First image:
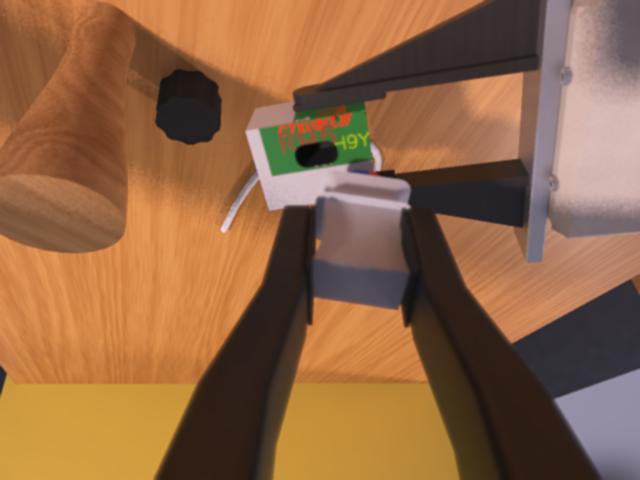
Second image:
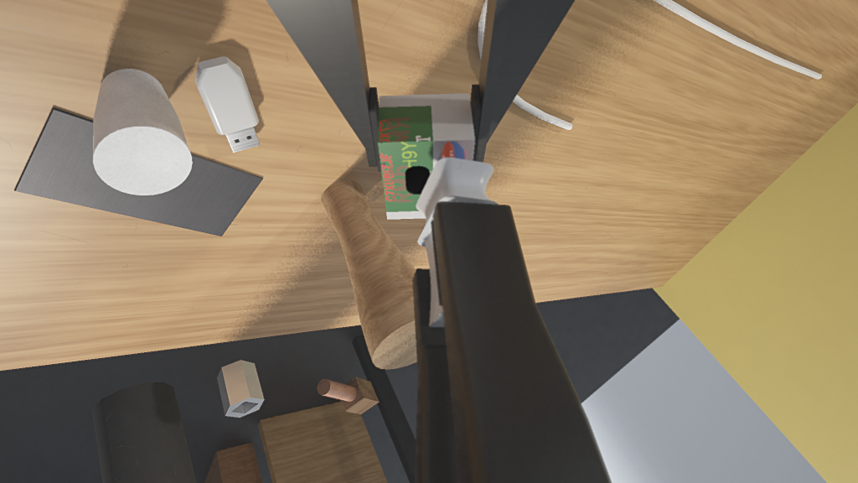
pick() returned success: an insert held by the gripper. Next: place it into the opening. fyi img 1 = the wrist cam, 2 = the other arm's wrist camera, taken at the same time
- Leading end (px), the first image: (364, 176)
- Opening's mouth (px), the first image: (316, 154)
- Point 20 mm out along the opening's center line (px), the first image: (314, 182)
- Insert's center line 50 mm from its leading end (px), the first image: (357, 273)
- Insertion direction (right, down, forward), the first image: [0.03, -0.57, 0.82]
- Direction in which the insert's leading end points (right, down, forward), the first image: [0.11, -0.59, 0.80]
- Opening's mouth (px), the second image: (417, 180)
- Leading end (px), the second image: (449, 151)
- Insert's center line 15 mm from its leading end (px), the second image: (453, 189)
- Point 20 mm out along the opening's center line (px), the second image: (419, 227)
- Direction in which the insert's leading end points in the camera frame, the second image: [-0.05, -0.86, 0.50]
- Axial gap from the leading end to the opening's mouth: 1.1 mm
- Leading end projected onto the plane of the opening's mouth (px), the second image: (449, 148)
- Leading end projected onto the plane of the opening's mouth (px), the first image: (363, 175)
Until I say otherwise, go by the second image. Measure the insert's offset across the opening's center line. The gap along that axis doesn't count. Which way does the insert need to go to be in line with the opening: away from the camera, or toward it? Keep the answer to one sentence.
It needs to go away from the camera.
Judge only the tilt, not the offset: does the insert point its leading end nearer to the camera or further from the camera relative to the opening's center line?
Nearer
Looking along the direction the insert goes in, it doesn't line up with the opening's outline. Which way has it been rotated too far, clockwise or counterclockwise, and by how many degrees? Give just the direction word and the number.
clockwise 17
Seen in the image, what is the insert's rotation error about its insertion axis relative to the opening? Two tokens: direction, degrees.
clockwise 17
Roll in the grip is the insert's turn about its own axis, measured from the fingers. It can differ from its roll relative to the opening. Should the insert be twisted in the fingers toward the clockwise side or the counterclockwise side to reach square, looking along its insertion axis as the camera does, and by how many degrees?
the counterclockwise side, 6 degrees
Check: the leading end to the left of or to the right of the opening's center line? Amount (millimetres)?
Right, 10.9 mm
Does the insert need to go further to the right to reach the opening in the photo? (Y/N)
N
